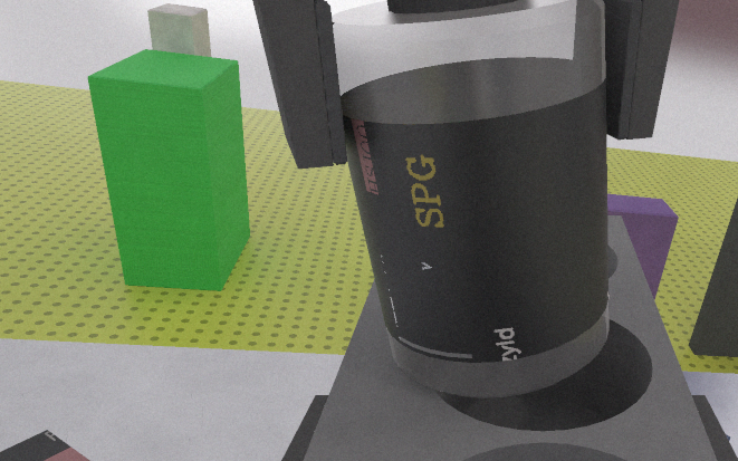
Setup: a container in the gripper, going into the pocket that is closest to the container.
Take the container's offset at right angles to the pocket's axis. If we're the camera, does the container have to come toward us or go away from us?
toward us

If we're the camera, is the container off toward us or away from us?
away from us

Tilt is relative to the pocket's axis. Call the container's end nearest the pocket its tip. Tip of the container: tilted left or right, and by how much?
Right by 5°

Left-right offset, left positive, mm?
7.7 mm

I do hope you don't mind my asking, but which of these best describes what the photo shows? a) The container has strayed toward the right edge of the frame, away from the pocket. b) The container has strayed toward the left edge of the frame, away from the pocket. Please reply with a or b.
b

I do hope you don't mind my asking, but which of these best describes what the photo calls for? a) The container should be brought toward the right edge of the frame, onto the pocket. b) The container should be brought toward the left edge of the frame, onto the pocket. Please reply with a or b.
a
